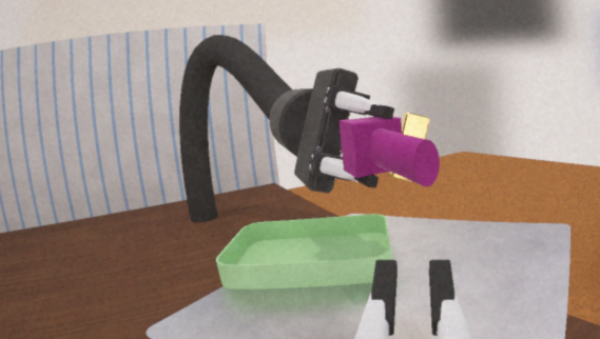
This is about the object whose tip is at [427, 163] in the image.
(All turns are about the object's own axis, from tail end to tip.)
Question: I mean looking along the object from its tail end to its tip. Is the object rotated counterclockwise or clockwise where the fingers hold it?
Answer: Clockwise
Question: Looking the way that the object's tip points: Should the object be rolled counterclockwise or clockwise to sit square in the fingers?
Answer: Counterclockwise
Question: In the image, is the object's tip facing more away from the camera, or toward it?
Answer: Toward
